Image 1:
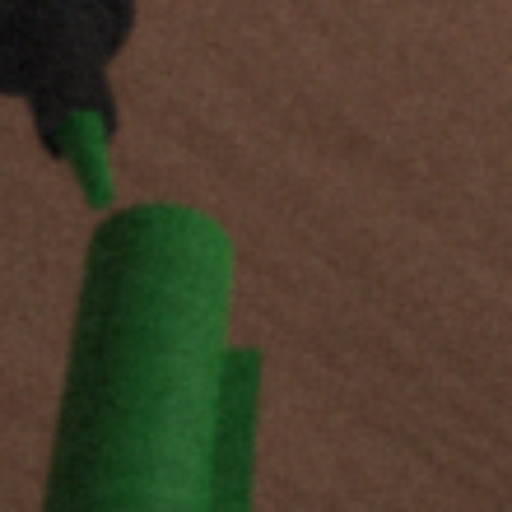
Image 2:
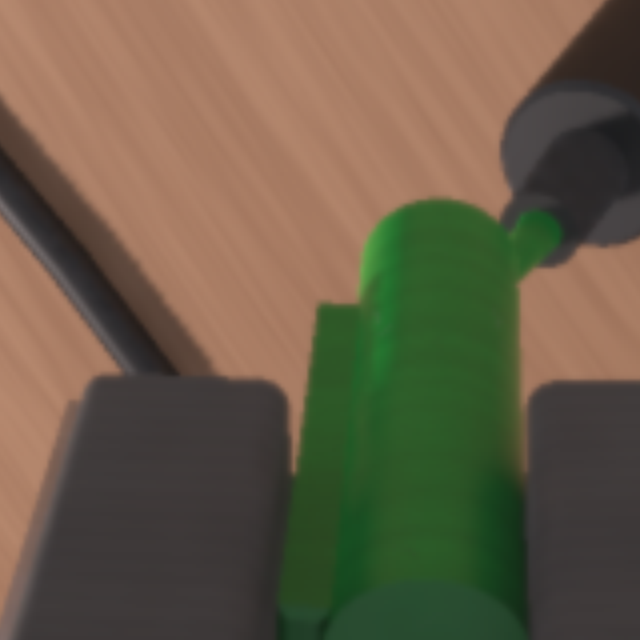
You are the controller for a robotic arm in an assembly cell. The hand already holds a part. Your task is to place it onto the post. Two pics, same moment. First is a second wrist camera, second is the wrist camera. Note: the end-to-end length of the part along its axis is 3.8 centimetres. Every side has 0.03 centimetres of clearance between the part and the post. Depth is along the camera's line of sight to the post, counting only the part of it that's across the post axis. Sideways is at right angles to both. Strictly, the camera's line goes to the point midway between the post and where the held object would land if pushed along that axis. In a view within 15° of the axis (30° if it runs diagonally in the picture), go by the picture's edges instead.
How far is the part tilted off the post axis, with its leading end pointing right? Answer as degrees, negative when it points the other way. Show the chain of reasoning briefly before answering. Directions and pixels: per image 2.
Leading end at (439, 263)
30 mm back along its center line: (430, 554)
If it were straight, that would be at (223, 524)
The difference has a component of 178.3 px right
At about 19.84 px/mm, that's 178.3 / 19.84 = 9.0 mm
Its rear end leans asin(9.0 / 30) = 17° that way, so its leading end points left
=> -17
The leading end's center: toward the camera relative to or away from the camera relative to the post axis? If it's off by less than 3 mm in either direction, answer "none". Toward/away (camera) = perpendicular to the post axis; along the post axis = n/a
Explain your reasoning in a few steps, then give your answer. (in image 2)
Image 2: leading end at (439, 263), post at (505, 277)
Image 1: leading end at (160, 253), post at (101, 200)
Let g be the gap along the axis, d the offset away from image 2's camera, and s the offset to the right in image 2
s ≈ -3.8 mm
In image 2 it looks 1.7 mm out along the axis: 0.57 g + 0.82 d + 0.02 s = 1.7
In image 1 it looks 4.5 mm out along the axis: 0.74 g - 0.51 d - 0.45 s = 4.5
Solving: g = 3.6 mm, d = -0.3 mm
=> none
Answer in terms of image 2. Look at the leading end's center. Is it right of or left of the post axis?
left
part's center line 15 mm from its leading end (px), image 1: (133, 459)
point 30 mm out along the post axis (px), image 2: (308, 535)
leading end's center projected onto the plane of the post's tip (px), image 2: (460, 238)
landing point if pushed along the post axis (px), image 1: (147, 212)
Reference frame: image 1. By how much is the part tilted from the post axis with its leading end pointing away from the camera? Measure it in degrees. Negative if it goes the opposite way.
+4
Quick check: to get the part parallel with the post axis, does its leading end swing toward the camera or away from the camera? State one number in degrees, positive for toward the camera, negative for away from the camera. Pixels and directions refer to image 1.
+4
